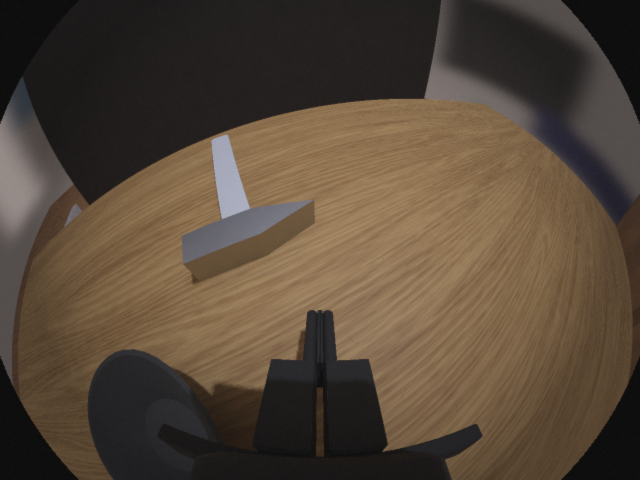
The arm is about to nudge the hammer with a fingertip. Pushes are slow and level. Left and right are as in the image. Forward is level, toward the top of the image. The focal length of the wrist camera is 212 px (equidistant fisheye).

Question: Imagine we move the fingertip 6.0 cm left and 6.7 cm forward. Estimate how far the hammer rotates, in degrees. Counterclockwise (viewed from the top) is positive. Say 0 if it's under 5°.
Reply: 0

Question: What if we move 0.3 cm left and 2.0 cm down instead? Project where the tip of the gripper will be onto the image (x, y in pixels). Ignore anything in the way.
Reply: (314, 331)

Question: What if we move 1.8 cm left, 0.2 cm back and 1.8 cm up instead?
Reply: (278, 318)

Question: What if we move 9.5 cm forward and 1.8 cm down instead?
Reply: (320, 212)

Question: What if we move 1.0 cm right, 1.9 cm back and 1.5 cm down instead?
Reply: (338, 361)
